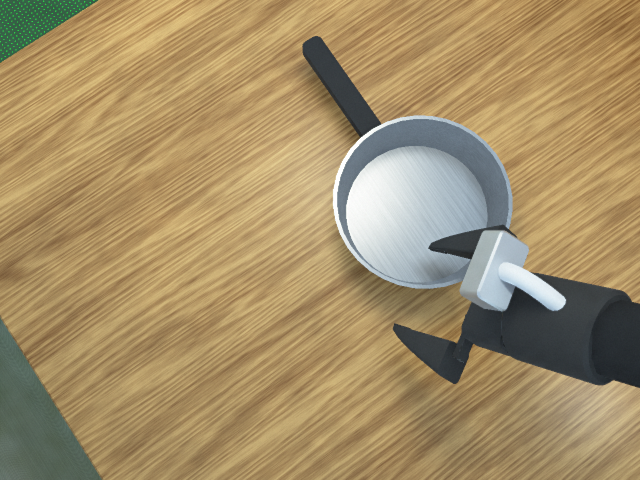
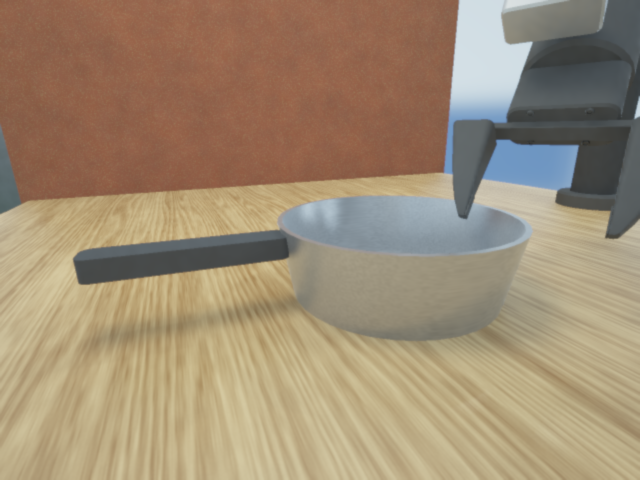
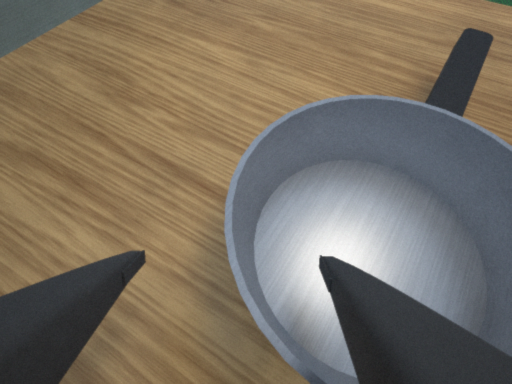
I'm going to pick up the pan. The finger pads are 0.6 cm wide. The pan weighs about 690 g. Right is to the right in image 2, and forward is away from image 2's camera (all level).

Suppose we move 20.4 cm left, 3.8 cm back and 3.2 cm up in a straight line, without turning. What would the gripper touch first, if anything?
Nothing
